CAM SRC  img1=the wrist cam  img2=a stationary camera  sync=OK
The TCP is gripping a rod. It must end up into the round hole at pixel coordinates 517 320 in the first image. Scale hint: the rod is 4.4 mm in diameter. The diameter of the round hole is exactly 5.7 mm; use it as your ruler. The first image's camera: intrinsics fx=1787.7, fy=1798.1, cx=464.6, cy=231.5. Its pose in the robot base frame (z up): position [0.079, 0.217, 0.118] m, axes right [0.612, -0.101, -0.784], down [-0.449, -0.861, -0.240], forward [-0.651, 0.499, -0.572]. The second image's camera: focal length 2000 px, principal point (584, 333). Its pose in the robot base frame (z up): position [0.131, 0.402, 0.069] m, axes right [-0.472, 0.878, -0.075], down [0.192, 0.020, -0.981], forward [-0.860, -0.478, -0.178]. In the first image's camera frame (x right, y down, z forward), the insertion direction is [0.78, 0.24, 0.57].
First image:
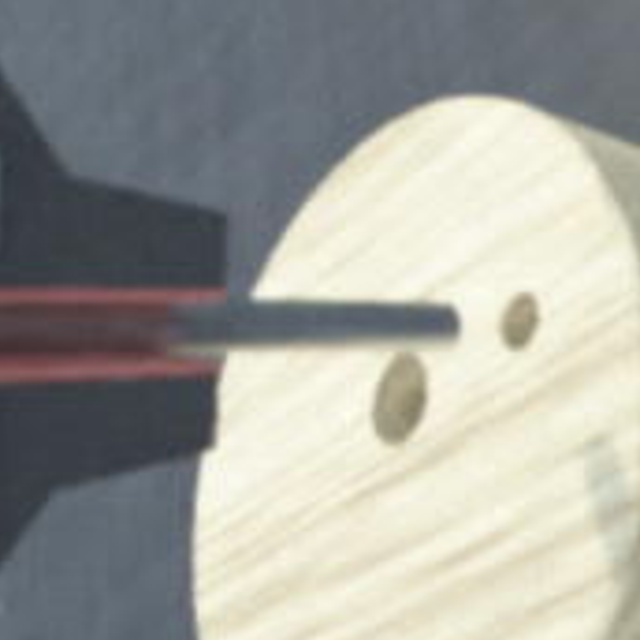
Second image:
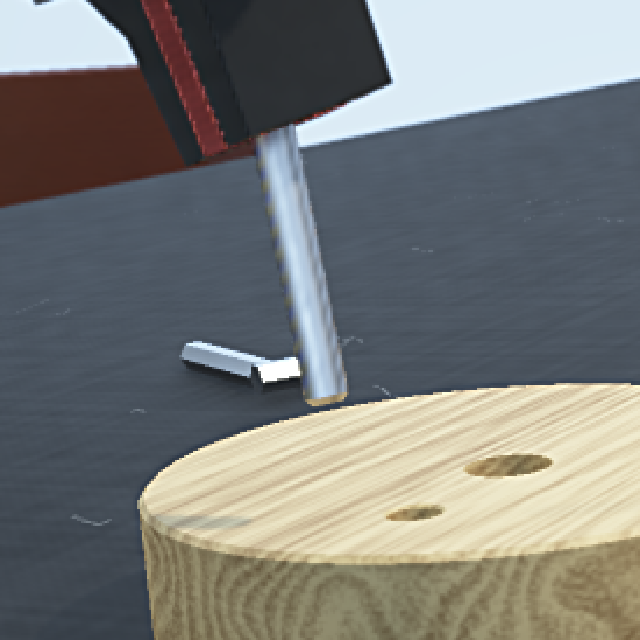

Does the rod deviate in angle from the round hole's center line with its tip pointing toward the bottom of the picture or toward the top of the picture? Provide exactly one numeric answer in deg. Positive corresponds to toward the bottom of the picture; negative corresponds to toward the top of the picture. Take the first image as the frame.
-12

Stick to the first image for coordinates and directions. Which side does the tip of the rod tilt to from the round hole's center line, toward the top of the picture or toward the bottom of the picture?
Up

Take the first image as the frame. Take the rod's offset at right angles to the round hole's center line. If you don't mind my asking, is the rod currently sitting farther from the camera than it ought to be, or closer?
closer

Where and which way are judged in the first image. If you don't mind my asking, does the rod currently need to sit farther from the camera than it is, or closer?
farther

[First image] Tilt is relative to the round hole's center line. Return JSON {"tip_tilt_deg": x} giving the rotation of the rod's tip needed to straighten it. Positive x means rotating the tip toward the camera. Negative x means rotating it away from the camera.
{"tip_tilt_deg": 2}

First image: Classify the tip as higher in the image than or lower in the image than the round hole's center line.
Lower
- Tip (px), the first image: (453, 326)
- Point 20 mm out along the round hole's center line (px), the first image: (339, 271)
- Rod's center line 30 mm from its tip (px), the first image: (132, 324)
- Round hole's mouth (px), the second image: (414, 512)
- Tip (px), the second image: (328, 403)
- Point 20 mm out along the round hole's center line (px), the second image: (395, 314)
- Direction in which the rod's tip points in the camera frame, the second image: [0.20, 0.98, 0.01]
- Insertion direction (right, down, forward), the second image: [0.07, 0.98, 0.18]
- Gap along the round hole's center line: 11.9 mm
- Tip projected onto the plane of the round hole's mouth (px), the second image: (339, 521)
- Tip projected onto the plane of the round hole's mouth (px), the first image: (558, 354)

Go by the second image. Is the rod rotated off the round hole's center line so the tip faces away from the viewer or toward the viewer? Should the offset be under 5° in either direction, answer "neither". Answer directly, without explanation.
Toward

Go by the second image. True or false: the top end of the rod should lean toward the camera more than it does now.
True
